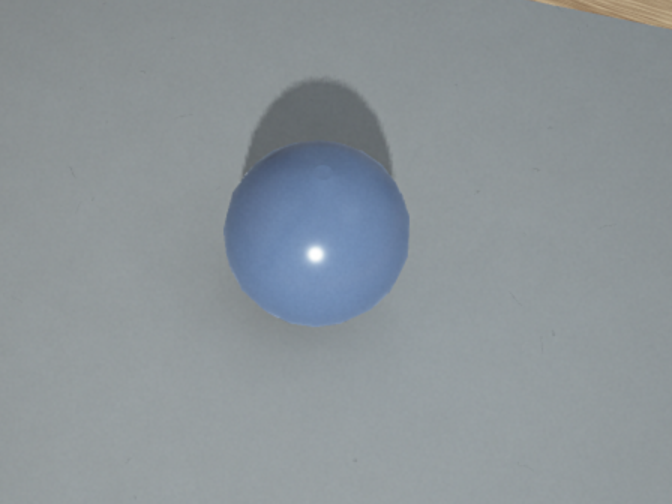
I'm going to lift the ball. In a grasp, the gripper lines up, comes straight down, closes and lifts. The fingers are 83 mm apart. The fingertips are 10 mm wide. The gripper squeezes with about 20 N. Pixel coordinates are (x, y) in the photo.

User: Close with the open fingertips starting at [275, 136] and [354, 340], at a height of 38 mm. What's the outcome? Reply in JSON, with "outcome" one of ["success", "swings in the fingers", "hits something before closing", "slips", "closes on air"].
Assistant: {"outcome": "success"}
